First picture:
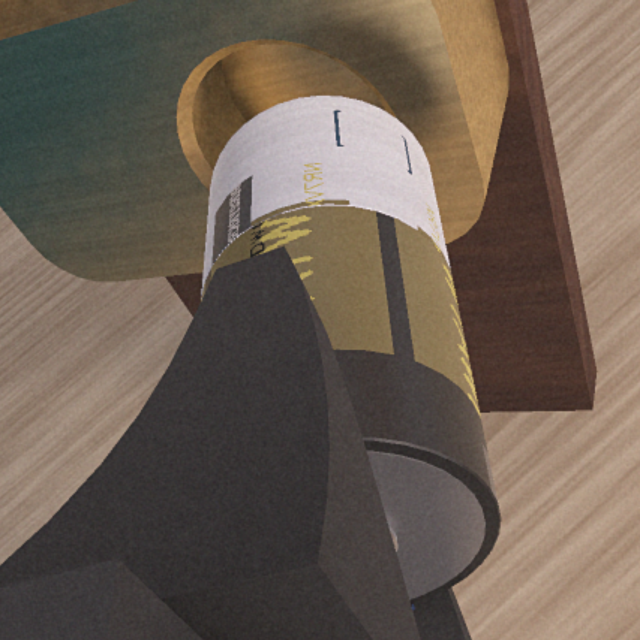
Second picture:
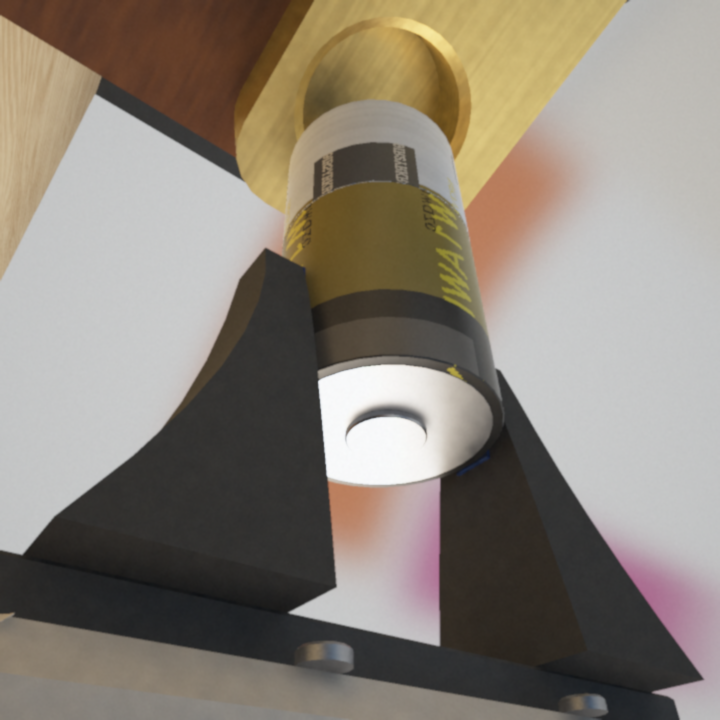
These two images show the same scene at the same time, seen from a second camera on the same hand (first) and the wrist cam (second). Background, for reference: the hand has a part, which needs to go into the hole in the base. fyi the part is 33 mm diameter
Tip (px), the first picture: (321, 199)
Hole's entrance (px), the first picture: (289, 149)
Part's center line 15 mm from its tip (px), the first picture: (324, 263)
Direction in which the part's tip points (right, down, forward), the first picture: [-0.02, -0.77, 0.64]
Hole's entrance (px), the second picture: (384, 118)
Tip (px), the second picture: (371, 176)
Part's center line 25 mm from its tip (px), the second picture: (376, 260)
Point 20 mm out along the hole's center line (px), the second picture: (406, 145)
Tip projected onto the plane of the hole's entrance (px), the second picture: (359, 156)
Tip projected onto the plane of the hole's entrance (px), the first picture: (342, 139)

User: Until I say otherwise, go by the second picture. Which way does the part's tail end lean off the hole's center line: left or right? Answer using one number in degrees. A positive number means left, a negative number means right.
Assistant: 8

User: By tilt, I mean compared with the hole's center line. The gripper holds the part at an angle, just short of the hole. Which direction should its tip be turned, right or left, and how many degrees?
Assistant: Left, 8 degrees

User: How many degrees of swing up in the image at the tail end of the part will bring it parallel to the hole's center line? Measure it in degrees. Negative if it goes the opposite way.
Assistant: 16

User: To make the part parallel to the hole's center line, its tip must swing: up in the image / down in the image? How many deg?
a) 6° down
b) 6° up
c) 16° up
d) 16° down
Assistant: d

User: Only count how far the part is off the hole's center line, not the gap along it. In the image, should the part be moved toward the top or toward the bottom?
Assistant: Top

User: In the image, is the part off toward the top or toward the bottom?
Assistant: Bottom
